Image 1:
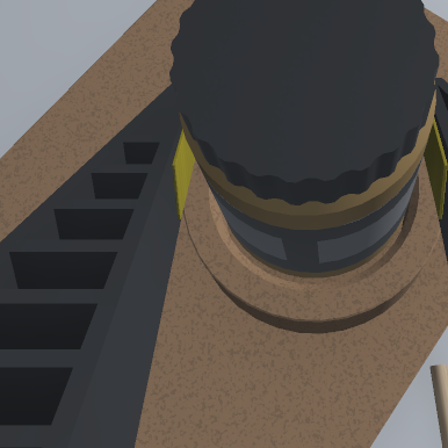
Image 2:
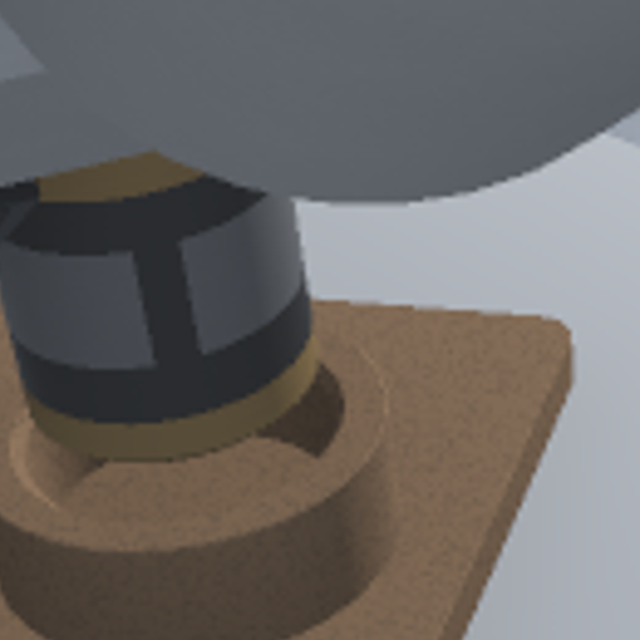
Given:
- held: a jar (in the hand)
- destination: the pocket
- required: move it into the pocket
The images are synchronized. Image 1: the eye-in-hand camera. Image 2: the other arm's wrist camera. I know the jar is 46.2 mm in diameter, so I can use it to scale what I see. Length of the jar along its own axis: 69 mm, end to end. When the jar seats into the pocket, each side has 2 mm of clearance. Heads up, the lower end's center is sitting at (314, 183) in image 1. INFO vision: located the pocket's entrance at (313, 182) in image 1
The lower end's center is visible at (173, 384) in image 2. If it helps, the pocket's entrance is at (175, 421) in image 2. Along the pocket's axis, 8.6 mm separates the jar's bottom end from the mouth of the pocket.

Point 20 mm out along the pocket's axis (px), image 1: (312, 156)
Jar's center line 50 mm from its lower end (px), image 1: (307, 99)
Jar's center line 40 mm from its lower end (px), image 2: (128, 158)
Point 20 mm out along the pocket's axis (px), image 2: (156, 314)
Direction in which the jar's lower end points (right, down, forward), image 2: [0.15, 0.87, 0.46]
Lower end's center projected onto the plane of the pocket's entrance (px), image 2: (182, 430)
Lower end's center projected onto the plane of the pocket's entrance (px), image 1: (314, 194)
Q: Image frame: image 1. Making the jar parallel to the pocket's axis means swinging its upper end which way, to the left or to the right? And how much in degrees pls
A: Right, 1°
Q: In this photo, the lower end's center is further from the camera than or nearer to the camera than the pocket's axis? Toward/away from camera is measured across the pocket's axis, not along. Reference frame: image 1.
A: Nearer
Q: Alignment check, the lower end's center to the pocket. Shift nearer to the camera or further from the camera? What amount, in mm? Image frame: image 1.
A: Further, 3.0 mm
